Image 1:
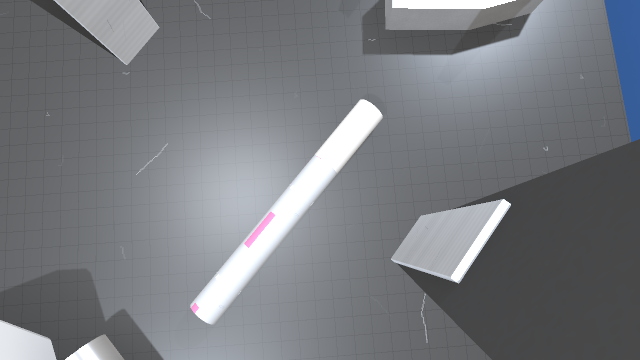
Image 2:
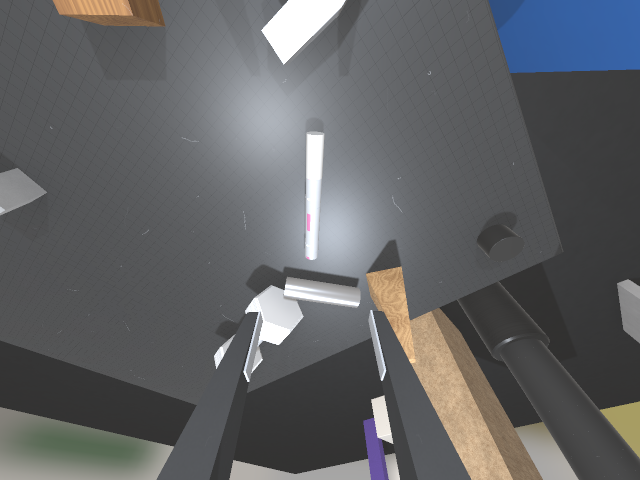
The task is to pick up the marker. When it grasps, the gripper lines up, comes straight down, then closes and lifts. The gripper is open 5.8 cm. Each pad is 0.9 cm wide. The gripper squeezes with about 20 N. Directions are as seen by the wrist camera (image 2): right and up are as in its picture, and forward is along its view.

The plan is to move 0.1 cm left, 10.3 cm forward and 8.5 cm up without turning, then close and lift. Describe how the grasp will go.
The fingers miss it, and close on air.

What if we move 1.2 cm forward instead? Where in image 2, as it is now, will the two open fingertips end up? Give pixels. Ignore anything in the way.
[267, 309] and [364, 308]

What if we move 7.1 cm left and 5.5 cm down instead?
[129, 417] and [237, 416]

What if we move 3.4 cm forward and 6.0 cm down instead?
[274, 386] and [358, 385]

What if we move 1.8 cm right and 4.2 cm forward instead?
[301, 296] and [381, 296]
